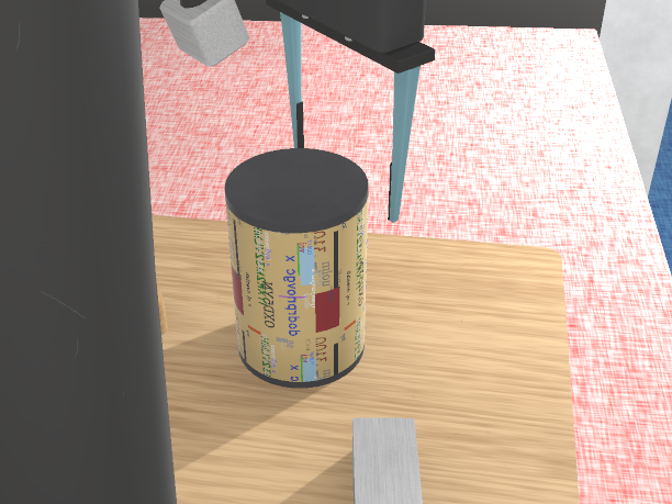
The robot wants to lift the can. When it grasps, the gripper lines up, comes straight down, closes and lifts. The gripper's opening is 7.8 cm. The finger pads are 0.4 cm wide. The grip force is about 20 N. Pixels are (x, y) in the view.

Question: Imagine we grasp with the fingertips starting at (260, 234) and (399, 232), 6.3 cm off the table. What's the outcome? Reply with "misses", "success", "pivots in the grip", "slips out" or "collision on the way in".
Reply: collision on the way in
